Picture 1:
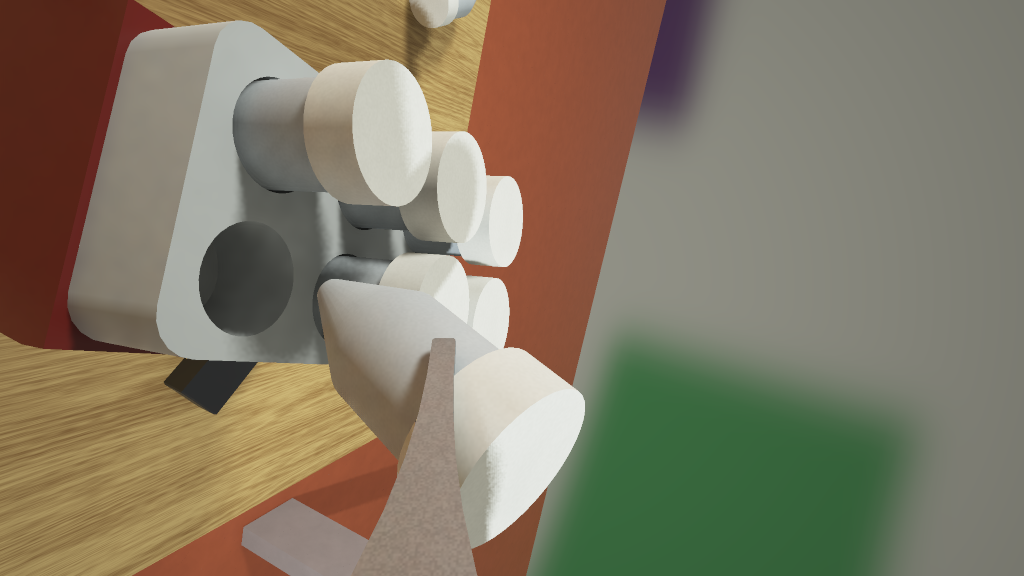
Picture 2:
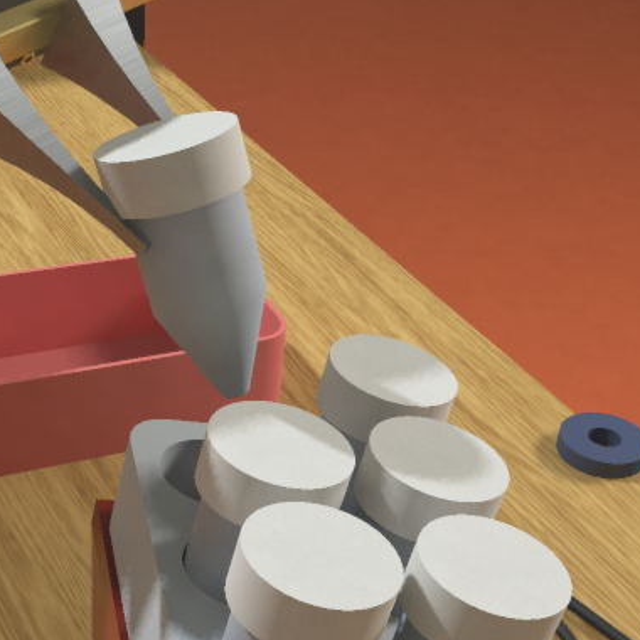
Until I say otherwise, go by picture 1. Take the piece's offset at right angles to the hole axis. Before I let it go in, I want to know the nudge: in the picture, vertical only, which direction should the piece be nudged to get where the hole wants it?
Up

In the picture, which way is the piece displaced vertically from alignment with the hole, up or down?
Down

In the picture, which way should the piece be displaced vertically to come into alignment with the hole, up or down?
Up

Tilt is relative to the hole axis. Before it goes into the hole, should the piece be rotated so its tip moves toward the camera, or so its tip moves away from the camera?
It should be rotated so its tip moves toward the camera.

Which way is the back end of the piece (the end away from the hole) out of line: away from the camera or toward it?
Toward it

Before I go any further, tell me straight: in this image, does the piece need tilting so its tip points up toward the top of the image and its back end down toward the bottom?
No

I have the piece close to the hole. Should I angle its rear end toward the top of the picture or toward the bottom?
Top
